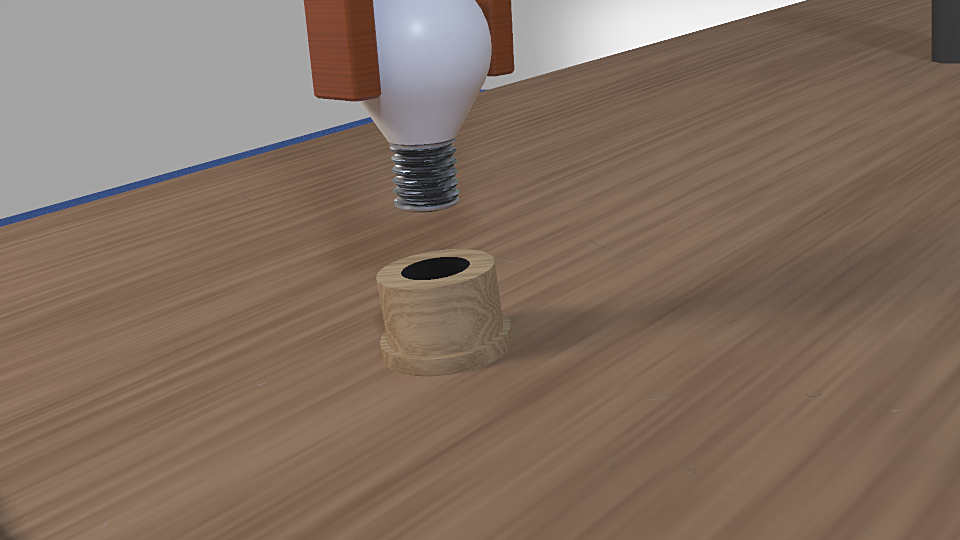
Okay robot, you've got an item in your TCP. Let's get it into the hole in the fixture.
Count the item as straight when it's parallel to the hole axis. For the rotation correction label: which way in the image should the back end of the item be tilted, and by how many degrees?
Left, 4°
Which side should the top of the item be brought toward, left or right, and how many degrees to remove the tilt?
Left, 4°
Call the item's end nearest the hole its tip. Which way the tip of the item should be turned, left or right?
It should be turned to the right.
